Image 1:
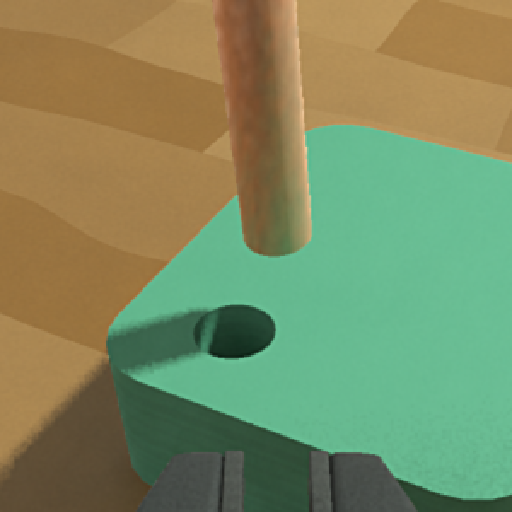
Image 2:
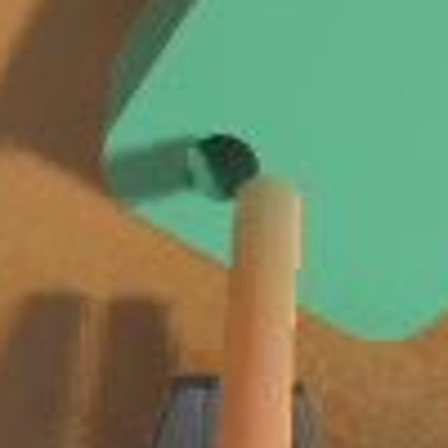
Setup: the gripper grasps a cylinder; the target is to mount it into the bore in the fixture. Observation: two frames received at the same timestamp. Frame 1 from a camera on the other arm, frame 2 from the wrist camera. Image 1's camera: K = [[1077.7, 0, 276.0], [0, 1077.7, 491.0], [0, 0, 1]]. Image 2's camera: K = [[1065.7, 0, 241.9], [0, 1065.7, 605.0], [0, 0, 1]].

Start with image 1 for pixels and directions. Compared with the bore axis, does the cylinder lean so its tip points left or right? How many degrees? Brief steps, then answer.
Tip at (277, 234)
20 mm back along its center line: (261, 78)
If it were straight, that would be at (269, 73)
The difference has a component of 8.0 px left
At about 9.64 px/mm, that's 8.0 / 9.64 = 0.8 mm
Its tail end leans asin(0.8 / 20) = 2° that way, so its tip points right
Answer: Right, 2°
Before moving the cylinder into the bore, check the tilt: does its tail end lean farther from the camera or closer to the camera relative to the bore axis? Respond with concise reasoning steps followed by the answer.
Tip at (277, 234)
20 mm back along its center line: (261, 78)
If it were straight, that would be at (269, 73)
The difference has a component of 4.2 px closer to the camera
At about 4.82 px/mm, that's 4.2 / 4.82 = 0.9 mm
Its tail end leans asin(0.9 / 20) = 3° that way, so its tip points farther from the camera
Answer: Closer
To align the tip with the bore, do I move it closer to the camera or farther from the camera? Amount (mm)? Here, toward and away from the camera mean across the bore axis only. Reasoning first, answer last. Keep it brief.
Image 1: tip at (277, 234), bore at (234, 331)
Image 2: tip at (267, 202), bore at (220, 168)
Let g be the gap along the axis, d the offset away from image 1's camera, and s the offset to the right in image 1
s ≈ 6.0 mm
In image 1 it looks 10.8 mm out along the axis: 0.76 g + 0.65 d - 0.02 s = 10.8
In image 2 it looks 3.7 mm out along the axis: 0.58 g - 0.81 d - 0.01 s = 3.7
Solving: g = 11.4 mm, d = 3.5 mm
Answer: Closer, 3.5 mm
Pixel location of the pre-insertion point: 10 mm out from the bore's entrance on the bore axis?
(228, 265)
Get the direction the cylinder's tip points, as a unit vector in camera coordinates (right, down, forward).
[0.08, 0.62, 0.78]
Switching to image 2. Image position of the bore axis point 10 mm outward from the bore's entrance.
(219, 217)
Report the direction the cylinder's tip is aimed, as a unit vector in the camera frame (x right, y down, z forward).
[0.05, -0.87, 0.50]
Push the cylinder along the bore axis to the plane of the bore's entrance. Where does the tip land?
(267, 147)
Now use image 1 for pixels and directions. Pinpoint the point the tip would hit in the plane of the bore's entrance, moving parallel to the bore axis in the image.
(281, 309)
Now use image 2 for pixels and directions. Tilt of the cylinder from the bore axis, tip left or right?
Right
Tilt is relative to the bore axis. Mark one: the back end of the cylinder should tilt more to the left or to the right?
right
